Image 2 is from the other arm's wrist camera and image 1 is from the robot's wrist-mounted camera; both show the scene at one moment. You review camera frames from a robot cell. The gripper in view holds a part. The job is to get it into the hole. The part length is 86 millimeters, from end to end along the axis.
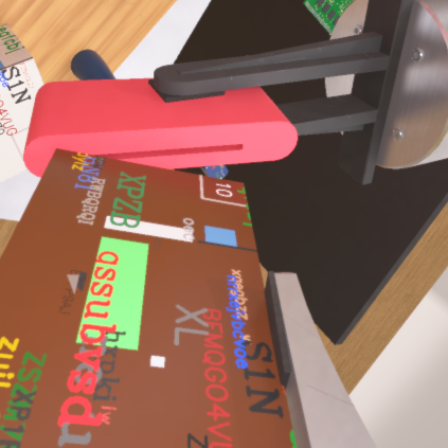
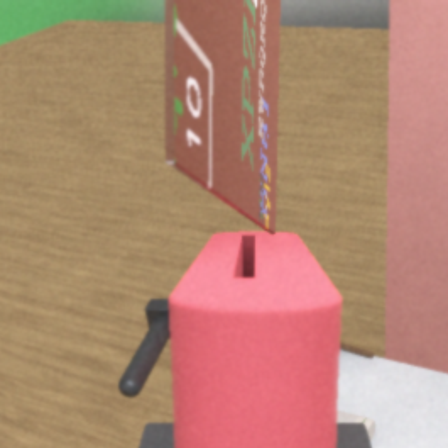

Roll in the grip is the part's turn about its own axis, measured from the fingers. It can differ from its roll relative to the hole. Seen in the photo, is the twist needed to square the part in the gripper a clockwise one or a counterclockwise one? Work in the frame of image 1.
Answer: It's a counterclockwise twist.
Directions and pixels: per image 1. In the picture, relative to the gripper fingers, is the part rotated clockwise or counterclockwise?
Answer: It's rotated clockwise.
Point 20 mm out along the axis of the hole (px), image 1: (162, 191)
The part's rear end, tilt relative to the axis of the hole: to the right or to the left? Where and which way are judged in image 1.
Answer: Left
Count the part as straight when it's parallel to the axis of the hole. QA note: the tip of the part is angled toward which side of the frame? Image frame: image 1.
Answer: Right
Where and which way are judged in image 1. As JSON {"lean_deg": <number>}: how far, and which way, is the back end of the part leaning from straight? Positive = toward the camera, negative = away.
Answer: {"lean_deg": 3}
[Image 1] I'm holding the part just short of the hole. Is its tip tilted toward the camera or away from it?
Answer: Away from the camera.
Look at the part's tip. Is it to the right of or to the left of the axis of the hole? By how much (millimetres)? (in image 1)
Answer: Left, 1 mm
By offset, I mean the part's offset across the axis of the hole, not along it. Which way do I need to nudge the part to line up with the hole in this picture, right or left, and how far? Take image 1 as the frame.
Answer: Right, 1 mm
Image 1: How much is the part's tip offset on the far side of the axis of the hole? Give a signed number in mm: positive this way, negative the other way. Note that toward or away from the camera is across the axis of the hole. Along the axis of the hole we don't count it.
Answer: 1
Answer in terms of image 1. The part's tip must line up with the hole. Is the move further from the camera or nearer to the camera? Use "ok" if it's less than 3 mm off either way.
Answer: ok
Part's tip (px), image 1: (152, 167)
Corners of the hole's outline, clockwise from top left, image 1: (54, 157), (242, 143), (241, 149), (55, 164)
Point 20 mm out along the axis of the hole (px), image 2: (246, 75)
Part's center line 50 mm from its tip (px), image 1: (136, 297)
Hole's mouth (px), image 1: (153, 153)
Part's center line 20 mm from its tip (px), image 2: (237, 36)
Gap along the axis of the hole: 5 mm
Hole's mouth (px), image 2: (247, 251)
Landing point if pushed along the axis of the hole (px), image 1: (150, 158)
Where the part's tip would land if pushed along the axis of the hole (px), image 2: (235, 250)
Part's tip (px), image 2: (235, 208)
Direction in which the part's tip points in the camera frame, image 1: [-0.06, -0.44, 0.90]
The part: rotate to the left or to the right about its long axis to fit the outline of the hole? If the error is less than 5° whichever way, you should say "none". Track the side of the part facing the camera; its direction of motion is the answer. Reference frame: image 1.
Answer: Left
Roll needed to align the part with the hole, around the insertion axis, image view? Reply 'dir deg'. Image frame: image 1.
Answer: ccw 12
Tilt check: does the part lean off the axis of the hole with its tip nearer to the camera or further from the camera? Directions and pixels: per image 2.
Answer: Nearer
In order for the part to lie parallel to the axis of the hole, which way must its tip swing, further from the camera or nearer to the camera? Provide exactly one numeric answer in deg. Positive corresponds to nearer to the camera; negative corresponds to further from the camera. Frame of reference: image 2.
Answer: -11
